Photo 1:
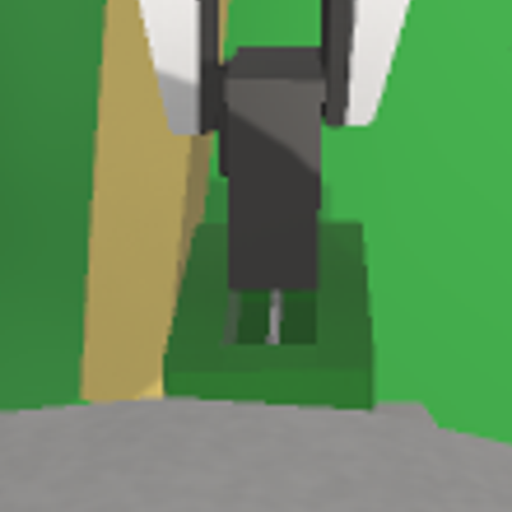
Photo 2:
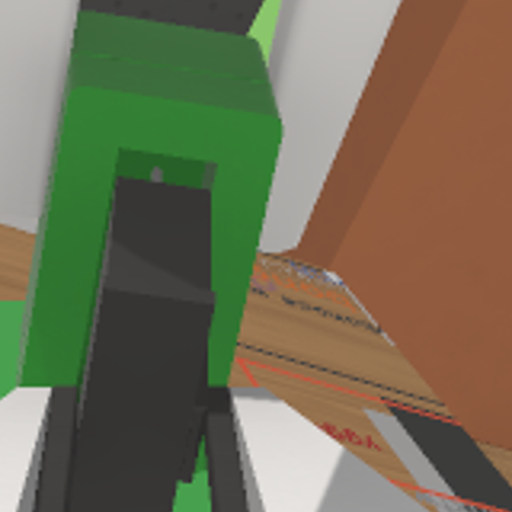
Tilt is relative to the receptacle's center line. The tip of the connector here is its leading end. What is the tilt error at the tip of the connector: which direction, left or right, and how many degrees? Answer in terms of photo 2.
Right, 3.8°
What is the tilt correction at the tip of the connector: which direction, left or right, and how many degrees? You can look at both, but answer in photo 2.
Left, 3.8°
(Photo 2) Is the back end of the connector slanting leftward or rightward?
It slants leftward.
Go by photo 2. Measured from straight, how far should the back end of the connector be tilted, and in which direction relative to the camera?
6.3°, toward the camera
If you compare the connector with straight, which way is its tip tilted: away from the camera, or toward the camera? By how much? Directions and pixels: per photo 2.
Toward the camera, 6.3 degrees
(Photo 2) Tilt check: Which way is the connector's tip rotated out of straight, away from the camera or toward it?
The tip is rotated 6.3° toward the camera.
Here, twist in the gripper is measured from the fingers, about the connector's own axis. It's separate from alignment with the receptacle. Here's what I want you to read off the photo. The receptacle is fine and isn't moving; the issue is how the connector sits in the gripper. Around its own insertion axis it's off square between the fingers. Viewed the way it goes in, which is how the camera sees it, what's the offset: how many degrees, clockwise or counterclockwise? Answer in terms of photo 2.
8.7 degrees clockwise
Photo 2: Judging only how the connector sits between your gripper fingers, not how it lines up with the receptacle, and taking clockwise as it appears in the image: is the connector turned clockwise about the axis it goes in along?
Yes
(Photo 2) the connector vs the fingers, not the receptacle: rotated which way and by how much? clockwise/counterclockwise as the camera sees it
clockwise, 8.7°
